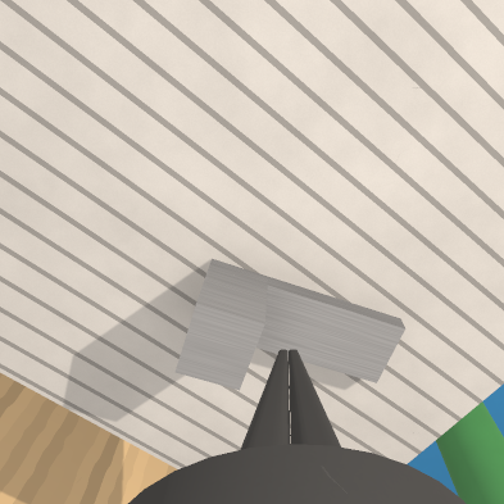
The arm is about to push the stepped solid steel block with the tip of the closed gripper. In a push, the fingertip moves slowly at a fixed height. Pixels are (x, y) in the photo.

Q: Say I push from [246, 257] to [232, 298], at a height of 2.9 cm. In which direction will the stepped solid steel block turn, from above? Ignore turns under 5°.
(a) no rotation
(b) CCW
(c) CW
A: b
